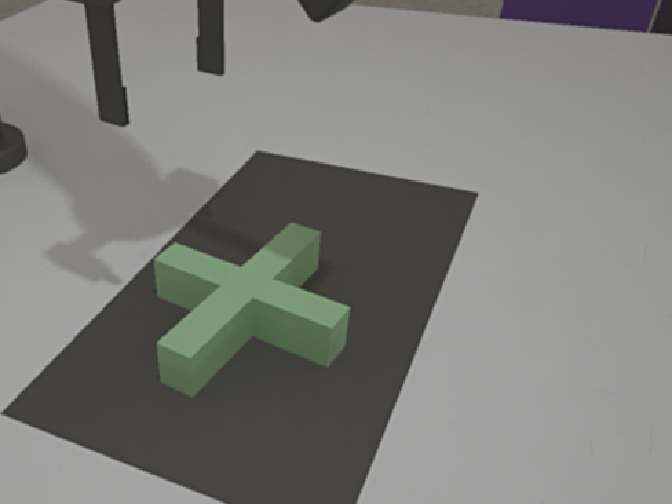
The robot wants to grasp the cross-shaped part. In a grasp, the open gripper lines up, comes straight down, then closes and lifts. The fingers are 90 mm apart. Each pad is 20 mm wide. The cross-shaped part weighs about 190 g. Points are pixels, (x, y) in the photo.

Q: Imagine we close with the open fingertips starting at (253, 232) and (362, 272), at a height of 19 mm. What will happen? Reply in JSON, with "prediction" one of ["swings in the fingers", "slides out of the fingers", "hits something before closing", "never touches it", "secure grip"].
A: {"prediction": "secure grip"}
